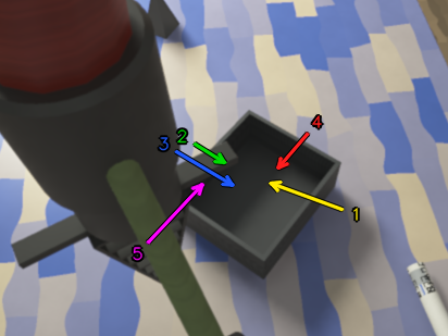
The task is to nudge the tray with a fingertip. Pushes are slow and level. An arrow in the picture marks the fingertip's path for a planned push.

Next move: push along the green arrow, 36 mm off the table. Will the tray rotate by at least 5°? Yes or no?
No
